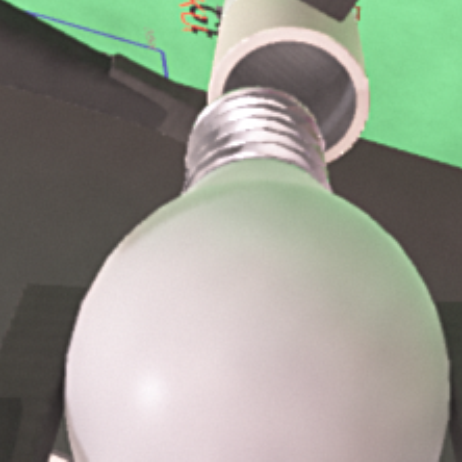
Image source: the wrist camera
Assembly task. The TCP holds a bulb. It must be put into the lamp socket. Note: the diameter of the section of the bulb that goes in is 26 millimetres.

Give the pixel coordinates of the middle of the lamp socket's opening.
(289, 102)
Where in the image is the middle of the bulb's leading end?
(256, 143)
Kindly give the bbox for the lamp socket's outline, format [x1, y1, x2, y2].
[221, 40, 356, 161]
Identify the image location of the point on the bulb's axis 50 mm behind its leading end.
(257, 337)
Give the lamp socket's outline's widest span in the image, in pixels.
136 px
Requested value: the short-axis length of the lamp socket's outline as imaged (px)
120 px
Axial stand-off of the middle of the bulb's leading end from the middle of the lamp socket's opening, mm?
7.6 mm
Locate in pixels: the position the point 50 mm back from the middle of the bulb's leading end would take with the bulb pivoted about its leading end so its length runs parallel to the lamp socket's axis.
(243, 338)
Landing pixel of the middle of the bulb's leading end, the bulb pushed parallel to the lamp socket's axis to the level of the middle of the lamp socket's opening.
(257, 123)
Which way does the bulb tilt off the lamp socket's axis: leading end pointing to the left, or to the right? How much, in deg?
left, 2 degrees
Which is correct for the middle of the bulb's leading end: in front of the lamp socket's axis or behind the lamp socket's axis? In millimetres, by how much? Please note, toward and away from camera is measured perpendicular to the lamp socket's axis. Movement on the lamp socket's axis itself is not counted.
behind, 4.9 mm
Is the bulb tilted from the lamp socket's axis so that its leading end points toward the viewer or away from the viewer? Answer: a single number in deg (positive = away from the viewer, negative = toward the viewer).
0
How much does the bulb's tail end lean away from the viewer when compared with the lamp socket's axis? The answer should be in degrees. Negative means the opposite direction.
0
